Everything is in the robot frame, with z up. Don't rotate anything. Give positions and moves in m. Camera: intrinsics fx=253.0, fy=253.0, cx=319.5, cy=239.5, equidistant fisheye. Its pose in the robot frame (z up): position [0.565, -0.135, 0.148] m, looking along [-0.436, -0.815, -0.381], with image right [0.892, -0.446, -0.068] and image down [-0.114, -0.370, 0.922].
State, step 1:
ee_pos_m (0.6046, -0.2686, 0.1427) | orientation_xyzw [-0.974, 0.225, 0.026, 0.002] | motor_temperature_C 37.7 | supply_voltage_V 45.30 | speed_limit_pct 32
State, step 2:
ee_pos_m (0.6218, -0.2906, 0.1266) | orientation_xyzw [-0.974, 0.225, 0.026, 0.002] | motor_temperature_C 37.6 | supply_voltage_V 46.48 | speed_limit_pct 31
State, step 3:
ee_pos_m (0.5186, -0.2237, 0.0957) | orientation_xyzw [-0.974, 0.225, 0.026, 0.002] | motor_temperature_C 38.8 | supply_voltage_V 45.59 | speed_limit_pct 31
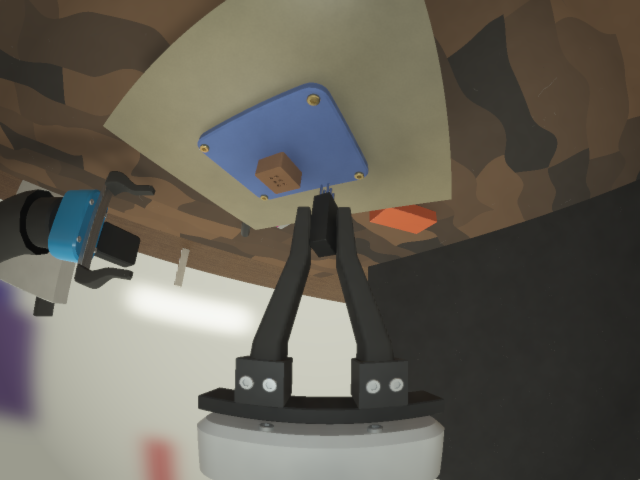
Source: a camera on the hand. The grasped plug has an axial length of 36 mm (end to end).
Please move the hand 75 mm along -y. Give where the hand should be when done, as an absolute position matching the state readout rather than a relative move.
(0.5186, -0.2987, 0.0957)
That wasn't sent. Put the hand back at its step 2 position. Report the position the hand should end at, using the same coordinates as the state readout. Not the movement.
(0.6218, -0.2906, 0.1266)
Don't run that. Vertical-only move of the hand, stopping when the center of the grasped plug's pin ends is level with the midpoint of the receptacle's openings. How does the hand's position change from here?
(0.0000, 0.0000, -0.0030)
